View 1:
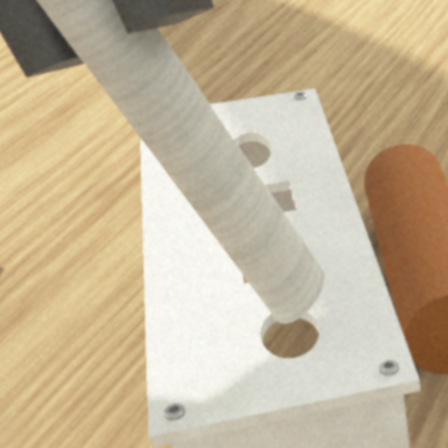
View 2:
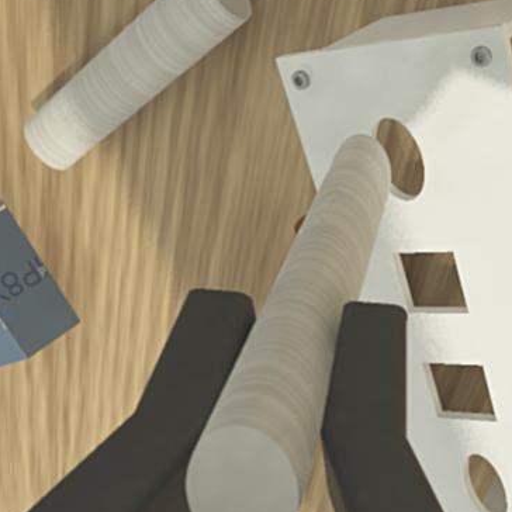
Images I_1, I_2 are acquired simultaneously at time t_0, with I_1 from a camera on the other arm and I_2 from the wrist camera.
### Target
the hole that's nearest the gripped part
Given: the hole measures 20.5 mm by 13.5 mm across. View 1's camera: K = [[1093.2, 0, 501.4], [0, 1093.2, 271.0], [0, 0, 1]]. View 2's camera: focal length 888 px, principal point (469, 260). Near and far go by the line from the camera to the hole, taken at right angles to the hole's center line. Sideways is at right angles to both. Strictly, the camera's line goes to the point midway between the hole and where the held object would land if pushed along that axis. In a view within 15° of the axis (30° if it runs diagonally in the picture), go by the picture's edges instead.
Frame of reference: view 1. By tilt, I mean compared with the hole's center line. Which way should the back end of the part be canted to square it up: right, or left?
It should be canted right.
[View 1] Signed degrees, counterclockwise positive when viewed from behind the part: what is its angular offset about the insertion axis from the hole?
-17
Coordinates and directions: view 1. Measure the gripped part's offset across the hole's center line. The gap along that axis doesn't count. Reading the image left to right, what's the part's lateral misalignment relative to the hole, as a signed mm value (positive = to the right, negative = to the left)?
+4 mm
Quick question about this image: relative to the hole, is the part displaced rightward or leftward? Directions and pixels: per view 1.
It's displaced rightward.
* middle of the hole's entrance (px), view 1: (289, 332)
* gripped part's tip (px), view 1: (298, 292)
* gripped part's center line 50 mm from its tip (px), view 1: (172, 116)
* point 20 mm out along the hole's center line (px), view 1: (276, 259)
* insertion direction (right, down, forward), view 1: [0.04, 0.83, 0.56]
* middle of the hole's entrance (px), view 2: (397, 160)
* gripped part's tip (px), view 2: (361, 177)
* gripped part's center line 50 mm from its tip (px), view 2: (322, 282)
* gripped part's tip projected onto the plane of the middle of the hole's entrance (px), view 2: (383, 159)
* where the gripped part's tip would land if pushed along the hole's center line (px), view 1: (304, 330)
